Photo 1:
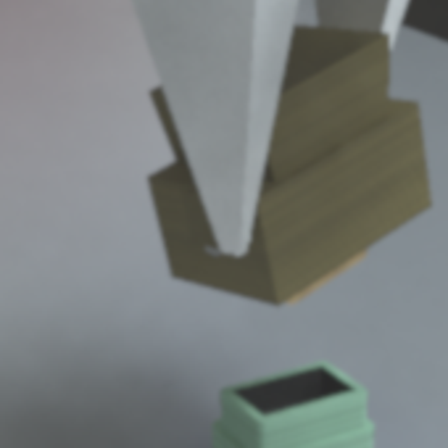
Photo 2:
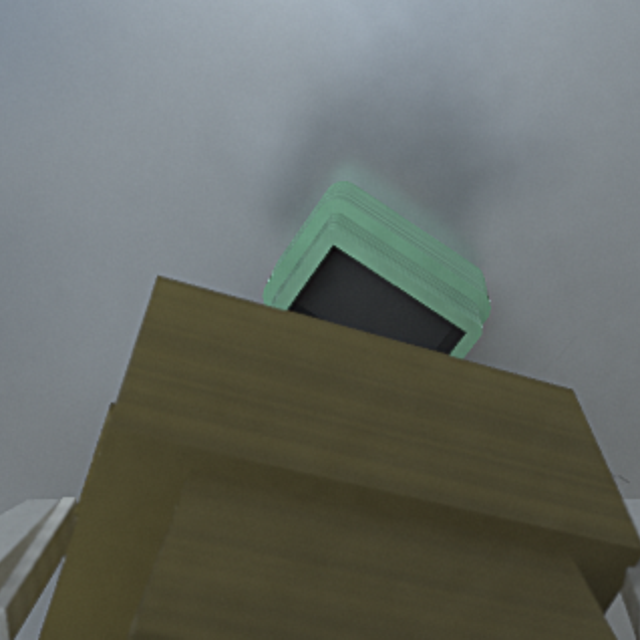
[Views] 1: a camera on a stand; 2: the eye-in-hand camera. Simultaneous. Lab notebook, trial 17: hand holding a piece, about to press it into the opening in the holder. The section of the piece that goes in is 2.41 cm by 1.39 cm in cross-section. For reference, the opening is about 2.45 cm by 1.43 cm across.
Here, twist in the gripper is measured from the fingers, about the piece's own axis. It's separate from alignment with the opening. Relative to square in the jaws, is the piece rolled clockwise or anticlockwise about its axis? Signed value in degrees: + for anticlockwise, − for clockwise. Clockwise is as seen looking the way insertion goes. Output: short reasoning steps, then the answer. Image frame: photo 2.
Across its tip, its midline runs from (234, 384) to (412, 428)
Square in the fingers, that would run from (230, 413) to (418, 400)
So it's rolled about 22° clockwise
Answer: -22

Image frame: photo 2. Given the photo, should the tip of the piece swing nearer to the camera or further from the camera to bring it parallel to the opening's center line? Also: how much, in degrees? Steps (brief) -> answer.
If it were straight, the piece would be seen about 30° from end-on
It's seen about 39° from end-on
Its rear end leans 39 - 30 = 9° further from the camera, so its tip points nearer to the camera
Answer: 9° further

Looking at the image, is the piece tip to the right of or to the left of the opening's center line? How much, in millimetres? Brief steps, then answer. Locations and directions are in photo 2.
Tip at (325, 406), opening at (374, 324)
Gap along the axis ≈ 25.7 mm
Pushed straight in, it lands at (343, 321)
Its miss has a component of 30.7 px to the left
Scale that way ≈ 6.59 px/mm
Offset = 30.7 / 6.59 = 4.7 mm
Answer: 4.7 mm left

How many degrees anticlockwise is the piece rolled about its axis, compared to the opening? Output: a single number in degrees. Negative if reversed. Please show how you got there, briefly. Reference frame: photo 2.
Across its tip, its midline runs from (234, 384) to (412, 428)
Matched to the opening, that would run from (243, 366) to (401, 443)
So it's rolled about 14° anticlockwise
Answer: +14
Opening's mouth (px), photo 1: (293, 390)
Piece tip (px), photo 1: (307, 275)
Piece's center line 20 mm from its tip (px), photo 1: (291, 189)
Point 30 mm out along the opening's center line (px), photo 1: (297, 264)
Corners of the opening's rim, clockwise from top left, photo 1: (230, 390), (322, 365), (357, 389), (263, 416)
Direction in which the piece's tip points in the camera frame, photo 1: [0.23, 0.78, 0.59]
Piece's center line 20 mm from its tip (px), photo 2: (329, 535)
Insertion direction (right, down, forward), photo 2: [0.01, -0.24, 0.97]
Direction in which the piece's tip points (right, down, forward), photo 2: [-0.11, -0.40, 0.91]
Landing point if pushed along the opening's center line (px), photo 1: (304, 382)

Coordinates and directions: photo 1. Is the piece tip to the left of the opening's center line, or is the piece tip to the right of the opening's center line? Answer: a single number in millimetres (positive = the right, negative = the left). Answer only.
+2.2

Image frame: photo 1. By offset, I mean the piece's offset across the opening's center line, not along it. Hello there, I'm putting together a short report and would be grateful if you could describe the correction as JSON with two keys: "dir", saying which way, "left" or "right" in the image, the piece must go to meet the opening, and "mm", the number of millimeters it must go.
{"dir": "left", "mm": 2.2}

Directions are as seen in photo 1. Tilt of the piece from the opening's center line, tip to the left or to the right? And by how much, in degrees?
11° right

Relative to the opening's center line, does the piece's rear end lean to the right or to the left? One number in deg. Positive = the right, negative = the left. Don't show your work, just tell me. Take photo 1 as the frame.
-11
